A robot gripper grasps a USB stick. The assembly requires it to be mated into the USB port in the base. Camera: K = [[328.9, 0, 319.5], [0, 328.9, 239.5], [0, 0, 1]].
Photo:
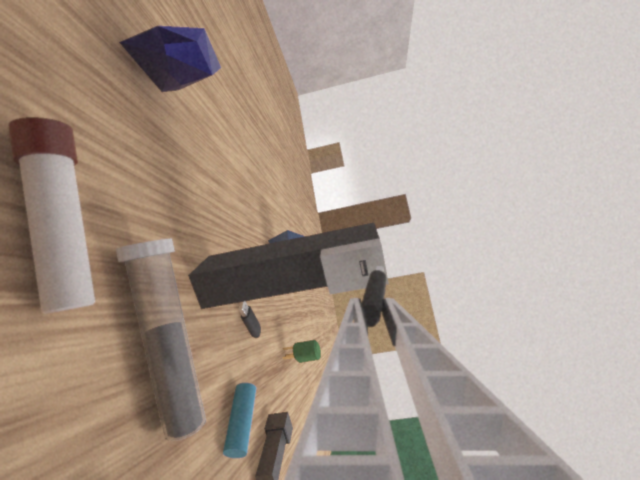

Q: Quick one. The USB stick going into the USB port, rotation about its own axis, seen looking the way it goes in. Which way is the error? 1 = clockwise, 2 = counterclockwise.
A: 1
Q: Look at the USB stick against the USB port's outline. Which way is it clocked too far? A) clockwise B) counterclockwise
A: A
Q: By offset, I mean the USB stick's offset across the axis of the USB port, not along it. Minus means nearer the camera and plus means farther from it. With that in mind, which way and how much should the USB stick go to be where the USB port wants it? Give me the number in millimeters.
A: +3 mm
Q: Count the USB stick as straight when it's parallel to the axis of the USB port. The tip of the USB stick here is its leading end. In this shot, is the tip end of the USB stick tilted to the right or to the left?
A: It's tilted to the right.
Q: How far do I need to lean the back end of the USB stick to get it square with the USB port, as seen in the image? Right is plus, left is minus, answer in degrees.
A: 12°
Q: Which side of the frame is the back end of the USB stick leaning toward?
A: Left
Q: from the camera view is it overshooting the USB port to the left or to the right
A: to the right
